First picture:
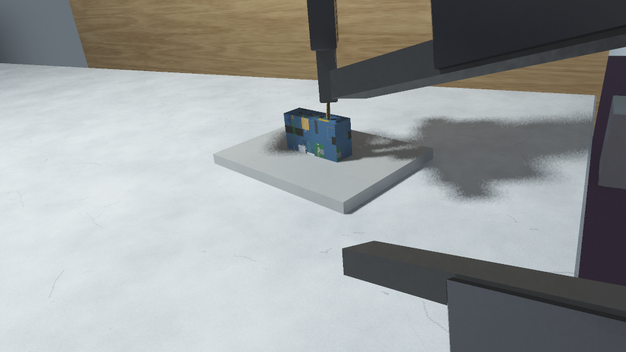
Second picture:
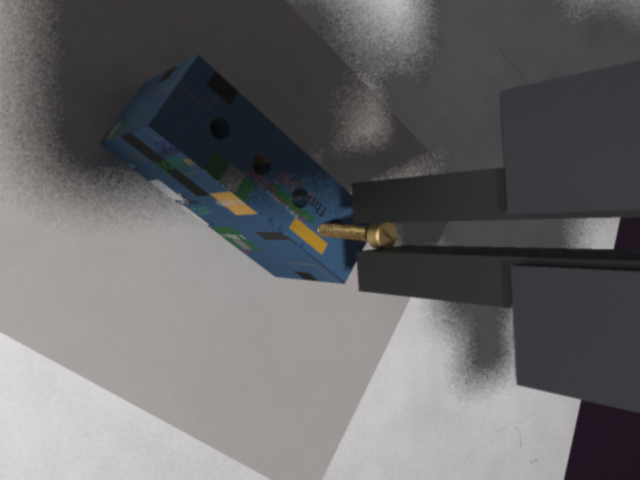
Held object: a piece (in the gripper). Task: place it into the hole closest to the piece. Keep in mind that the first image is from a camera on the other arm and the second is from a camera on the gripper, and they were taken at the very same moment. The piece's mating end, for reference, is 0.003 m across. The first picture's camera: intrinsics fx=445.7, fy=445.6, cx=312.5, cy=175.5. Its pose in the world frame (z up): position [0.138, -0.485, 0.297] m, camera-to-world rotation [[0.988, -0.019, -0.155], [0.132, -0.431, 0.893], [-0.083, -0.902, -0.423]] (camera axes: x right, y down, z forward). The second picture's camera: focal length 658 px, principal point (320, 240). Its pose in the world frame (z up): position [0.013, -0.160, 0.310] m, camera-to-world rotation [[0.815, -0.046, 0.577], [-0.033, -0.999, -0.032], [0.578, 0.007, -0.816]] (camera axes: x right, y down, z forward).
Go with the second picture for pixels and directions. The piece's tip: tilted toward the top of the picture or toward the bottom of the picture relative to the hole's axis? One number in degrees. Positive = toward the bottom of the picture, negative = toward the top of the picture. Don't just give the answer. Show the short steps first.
Tip at (322, 229)
20 mm back along its center line: (386, 235)
If it were straight, that would be at (381, 229)
The difference has a component of 6.0 px toward the bottom of the picture
At about 5.06 px/mm, that's 6.0 / 5.06 = 1.2 mm
Its tail end leans asin(1.2 / 20) = 3° that way, so its tip points toward the top of the picture
Answer: -3
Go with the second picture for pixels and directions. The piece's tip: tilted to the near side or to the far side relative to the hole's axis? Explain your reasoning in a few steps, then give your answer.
Tip at (322, 229)
20 mm back along its center line: (386, 235)
If it were straight, that would be at (381, 229)
The difference has a component of 4.5 px to the far side
At about 3.85 px/mm, that's 4.5 / 3.85 = 1.2 mm
Its tail end leans asin(1.2 / 20) = 3° that way, so its tip points to the near side
Answer: Near side
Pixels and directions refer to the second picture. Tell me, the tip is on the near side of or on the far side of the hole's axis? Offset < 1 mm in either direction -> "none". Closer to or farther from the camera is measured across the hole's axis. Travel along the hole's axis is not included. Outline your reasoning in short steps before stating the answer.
The second picture: tip at (322, 229), hole at (336, 228)
The first picture: tip at (328, 119), hole at (333, 119)
Let g be the gap along the axis, d the offset away from the second picture's camera, and s the offset downward in the second picture
s ≈ 0.3 mm
In the second picture it looks -3.0 mm out along the axis: 0.6 g + 0.8 d = -3.0
In the first picture it looks 0.3 mm out along the axis: 0.95 g - 0.04 d - 0.31 s = 0.3
Solving: g = 0.2 mm, d = -3.9 mm
Answer: Near side
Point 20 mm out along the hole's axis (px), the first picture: (331, 93)
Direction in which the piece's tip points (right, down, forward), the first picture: [0.04, 0.87, 0.48]
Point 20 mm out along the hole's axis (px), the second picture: (395, 227)
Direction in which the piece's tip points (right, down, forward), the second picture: [-0.62, -0.07, 0.78]
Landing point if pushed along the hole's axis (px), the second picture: (321, 229)
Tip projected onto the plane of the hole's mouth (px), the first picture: (328, 119)
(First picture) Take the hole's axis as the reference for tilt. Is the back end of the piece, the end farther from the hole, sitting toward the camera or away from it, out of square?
Toward the camera
